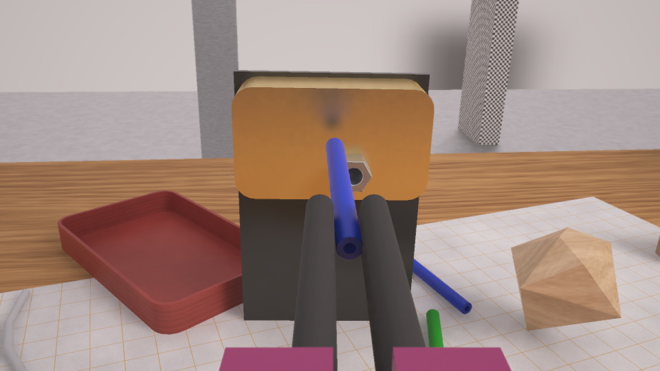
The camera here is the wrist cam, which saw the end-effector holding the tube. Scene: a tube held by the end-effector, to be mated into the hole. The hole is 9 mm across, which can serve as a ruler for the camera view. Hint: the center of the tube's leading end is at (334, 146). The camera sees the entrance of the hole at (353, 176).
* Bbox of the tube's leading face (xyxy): [325, 137, 343, 154]
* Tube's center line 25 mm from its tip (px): (337, 165)
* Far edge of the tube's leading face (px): (336, 154)
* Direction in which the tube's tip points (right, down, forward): [-0.04, -0.40, 0.92]
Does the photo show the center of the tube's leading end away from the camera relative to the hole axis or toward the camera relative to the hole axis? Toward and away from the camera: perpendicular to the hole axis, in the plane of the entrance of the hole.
Toward
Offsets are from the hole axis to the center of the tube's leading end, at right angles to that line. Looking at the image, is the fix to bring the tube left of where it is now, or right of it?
The fix is to bring it right.
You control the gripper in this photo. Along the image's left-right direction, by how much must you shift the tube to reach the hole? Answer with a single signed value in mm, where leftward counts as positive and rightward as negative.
-6.9 mm
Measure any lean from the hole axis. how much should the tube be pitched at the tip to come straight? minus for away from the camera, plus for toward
-2°
